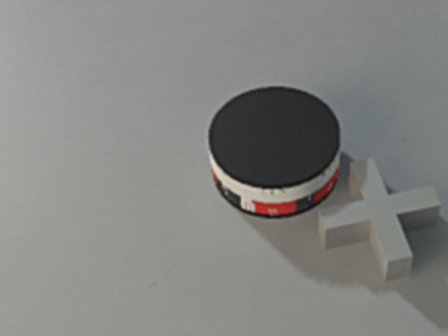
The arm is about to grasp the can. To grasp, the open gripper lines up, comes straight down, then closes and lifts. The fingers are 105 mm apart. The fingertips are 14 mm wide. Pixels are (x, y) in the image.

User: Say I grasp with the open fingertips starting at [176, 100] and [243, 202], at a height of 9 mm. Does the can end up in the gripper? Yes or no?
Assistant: No
